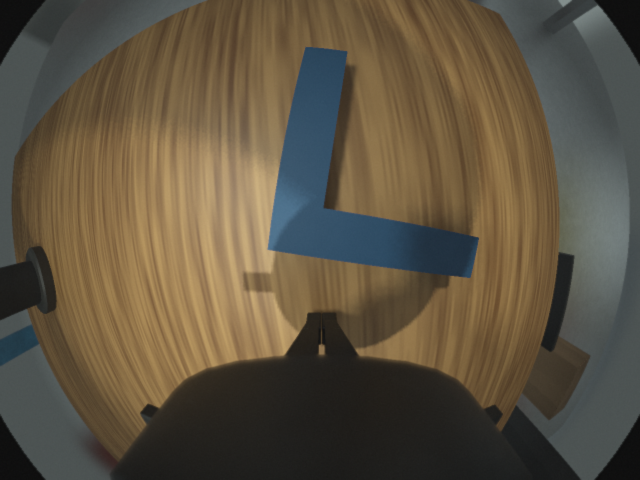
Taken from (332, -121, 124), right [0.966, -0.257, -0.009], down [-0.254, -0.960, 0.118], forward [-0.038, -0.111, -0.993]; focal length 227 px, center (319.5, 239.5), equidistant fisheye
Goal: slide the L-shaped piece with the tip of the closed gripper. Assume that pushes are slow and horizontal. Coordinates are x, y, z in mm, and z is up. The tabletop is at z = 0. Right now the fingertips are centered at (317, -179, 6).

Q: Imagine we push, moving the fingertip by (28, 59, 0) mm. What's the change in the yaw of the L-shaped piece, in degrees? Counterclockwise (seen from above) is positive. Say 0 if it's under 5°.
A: 0
